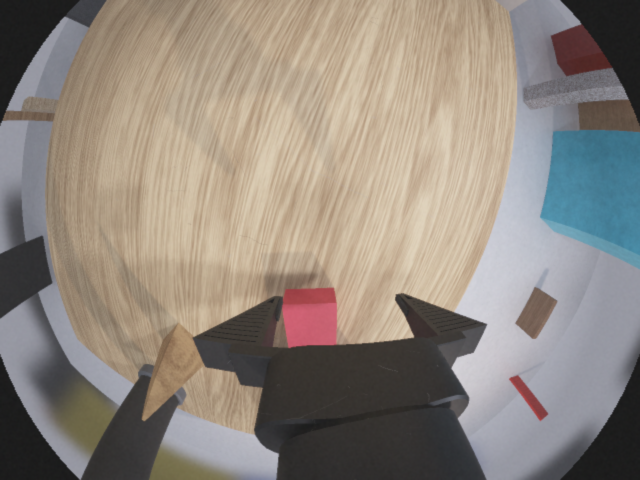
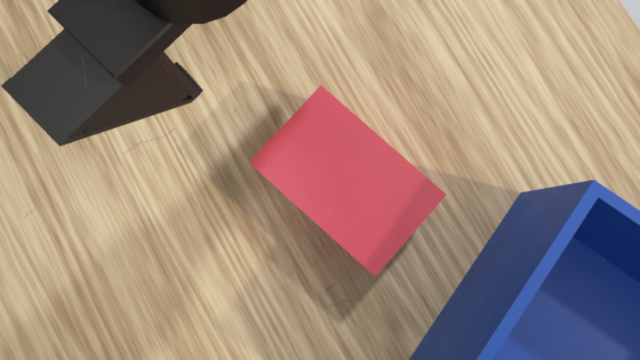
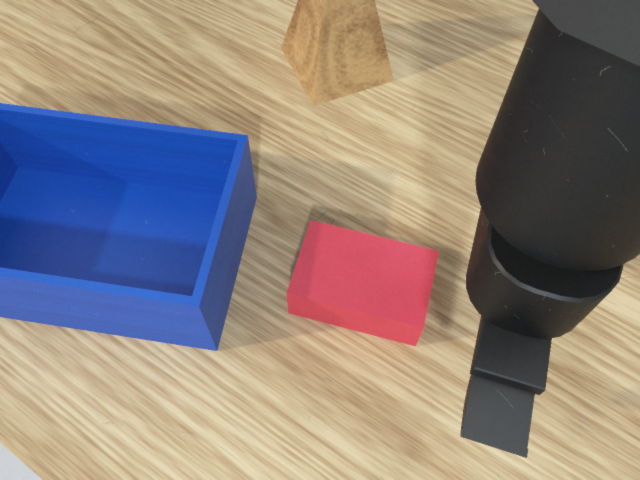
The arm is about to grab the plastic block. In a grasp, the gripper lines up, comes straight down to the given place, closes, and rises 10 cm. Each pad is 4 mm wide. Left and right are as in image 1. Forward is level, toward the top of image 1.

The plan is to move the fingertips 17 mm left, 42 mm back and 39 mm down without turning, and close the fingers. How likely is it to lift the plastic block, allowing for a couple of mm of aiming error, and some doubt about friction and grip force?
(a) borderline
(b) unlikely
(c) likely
c

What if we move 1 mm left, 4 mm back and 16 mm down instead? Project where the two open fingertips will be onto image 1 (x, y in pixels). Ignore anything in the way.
[284, 292] and [384, 290]

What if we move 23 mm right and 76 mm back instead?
[322, 378] and [403, 370]

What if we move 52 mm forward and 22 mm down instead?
[283, 203] and [391, 205]

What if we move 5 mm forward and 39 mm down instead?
[290, 266] and [379, 265]

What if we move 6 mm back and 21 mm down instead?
[287, 290] and [384, 288]

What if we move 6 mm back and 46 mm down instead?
[291, 275] and [375, 274]
